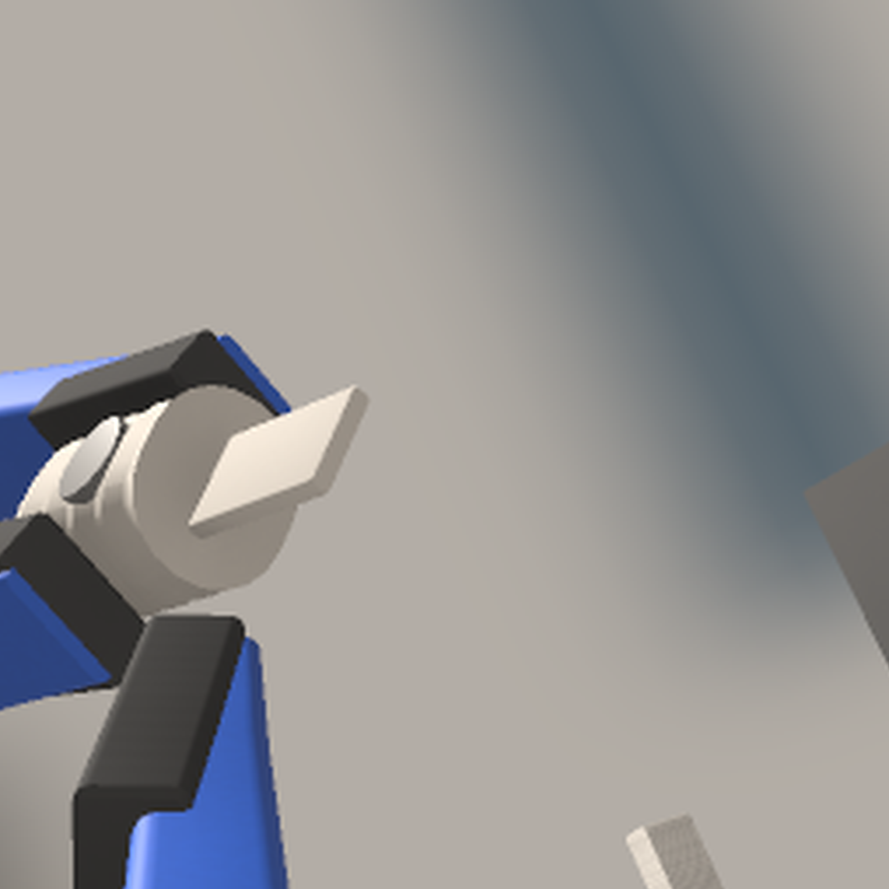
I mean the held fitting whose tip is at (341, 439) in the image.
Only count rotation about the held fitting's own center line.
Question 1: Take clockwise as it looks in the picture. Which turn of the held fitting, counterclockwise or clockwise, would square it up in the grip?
clockwise
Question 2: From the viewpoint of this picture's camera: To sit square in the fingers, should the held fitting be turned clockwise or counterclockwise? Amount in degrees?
clockwise, 13°
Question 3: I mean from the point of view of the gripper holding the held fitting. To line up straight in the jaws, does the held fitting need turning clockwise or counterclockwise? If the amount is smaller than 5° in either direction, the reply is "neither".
counterclockwise
